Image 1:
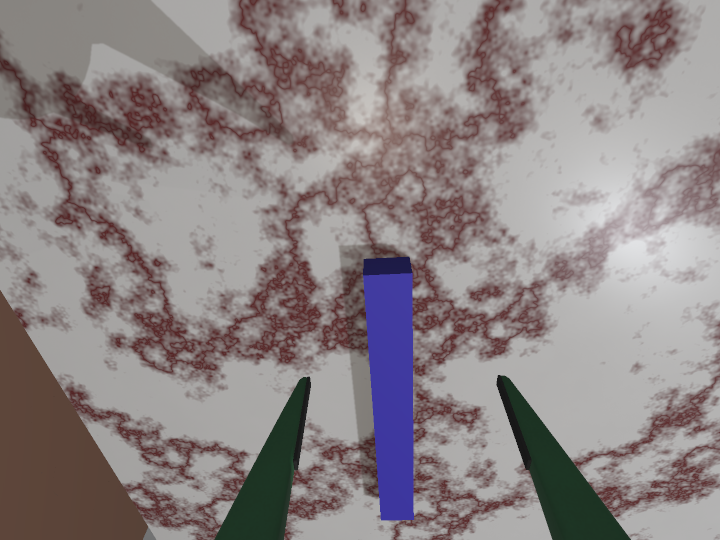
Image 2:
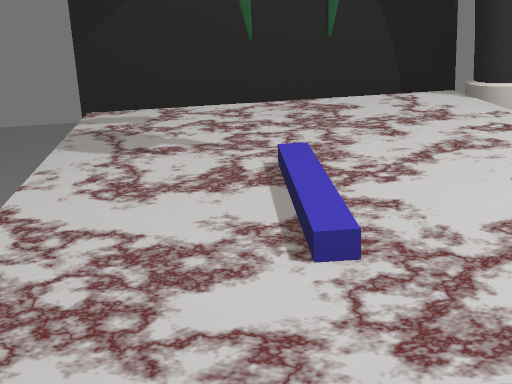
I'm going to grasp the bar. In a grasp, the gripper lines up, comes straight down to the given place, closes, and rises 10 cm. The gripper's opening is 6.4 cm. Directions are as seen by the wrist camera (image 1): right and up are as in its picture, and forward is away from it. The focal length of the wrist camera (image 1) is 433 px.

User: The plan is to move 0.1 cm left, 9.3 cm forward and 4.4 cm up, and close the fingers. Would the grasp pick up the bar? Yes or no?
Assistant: No
